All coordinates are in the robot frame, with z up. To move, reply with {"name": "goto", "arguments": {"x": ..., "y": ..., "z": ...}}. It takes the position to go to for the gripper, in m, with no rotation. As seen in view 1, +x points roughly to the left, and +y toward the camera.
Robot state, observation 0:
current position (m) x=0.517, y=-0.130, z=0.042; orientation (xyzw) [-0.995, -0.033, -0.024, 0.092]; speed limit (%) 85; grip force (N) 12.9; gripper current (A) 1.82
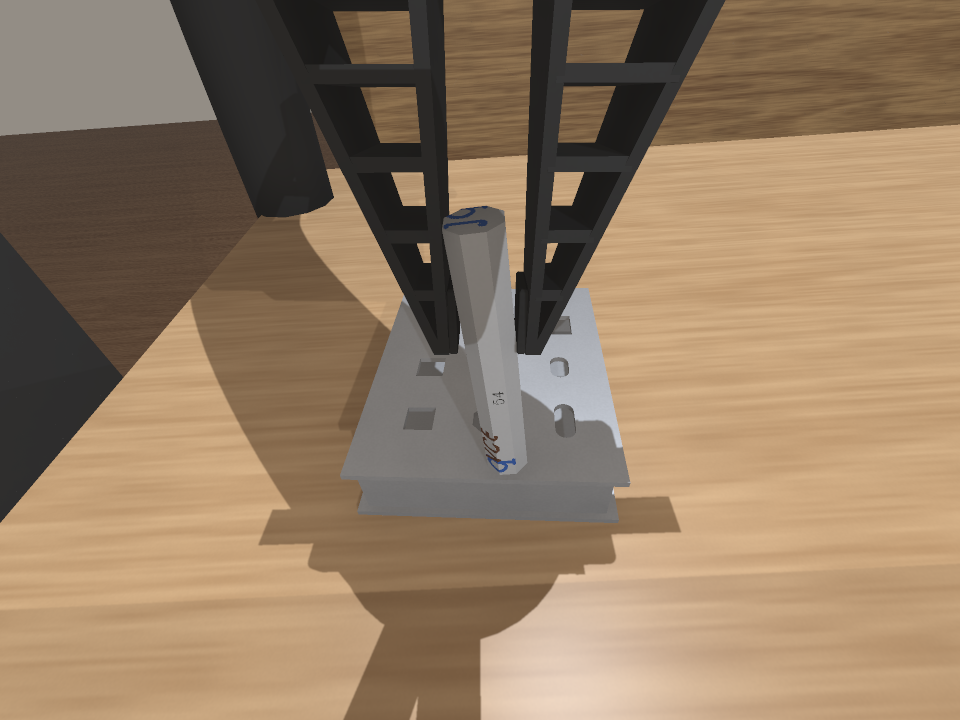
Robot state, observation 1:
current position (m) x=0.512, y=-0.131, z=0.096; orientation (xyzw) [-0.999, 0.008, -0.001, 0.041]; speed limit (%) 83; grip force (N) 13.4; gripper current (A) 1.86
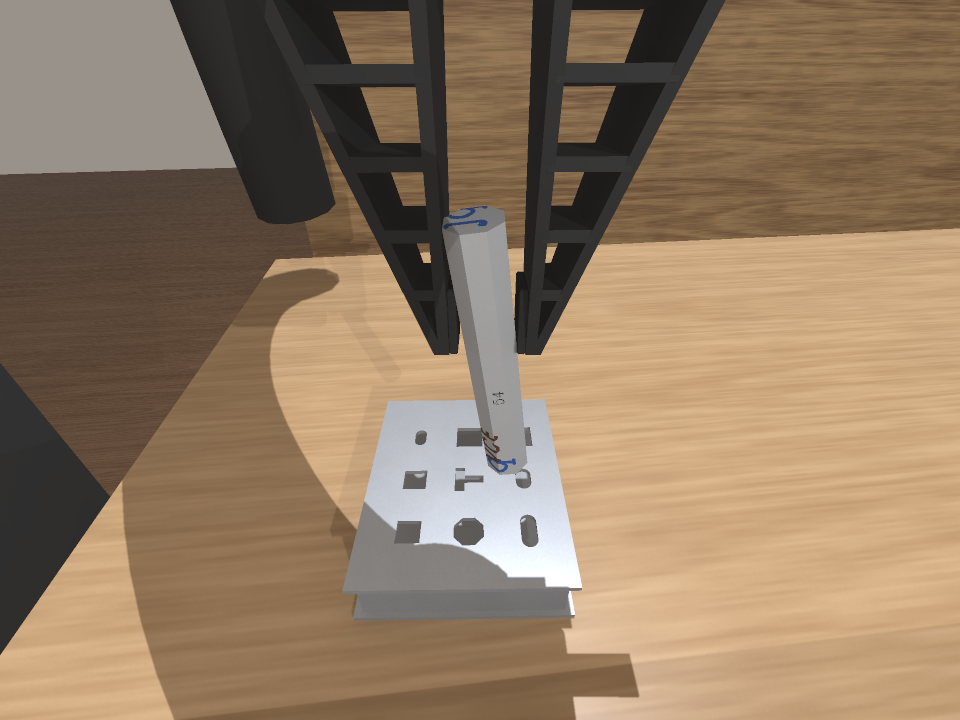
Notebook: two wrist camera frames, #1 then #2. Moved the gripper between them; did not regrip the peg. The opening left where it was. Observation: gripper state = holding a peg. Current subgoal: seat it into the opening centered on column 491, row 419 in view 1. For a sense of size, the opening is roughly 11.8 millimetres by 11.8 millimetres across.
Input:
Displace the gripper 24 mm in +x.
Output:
{"name": "goto", "arguments": {"x": 0.536, "y": -0.131, "z": 0.096}}
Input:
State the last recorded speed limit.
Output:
83%
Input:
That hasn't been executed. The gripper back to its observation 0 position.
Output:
{"name": "goto", "arguments": {"x": 0.517, "y": -0.130, "z": 0.042}}
